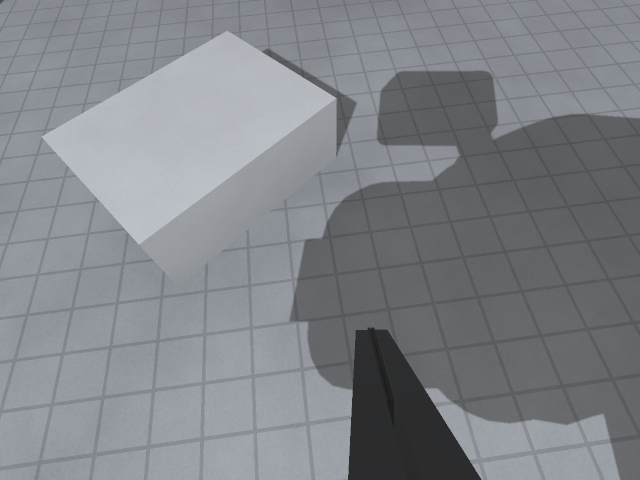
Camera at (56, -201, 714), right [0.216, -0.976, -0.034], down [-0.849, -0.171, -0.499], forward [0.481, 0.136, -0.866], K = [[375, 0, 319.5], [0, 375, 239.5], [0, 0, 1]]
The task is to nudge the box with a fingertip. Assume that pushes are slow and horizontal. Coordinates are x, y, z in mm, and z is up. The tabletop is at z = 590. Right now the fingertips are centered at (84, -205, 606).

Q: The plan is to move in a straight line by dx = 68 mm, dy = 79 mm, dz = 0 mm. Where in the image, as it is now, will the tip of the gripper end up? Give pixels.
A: (200, 139)

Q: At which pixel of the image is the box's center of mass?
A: (204, 148)

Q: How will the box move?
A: It slides along with almost no turn.

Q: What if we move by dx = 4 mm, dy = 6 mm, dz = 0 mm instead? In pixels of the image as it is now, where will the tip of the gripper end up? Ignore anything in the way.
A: (353, 330)

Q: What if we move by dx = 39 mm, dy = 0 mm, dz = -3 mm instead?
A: (387, 237)

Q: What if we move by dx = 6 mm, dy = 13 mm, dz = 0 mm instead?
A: (330, 319)

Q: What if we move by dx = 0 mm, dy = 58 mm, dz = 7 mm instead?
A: (173, 300)
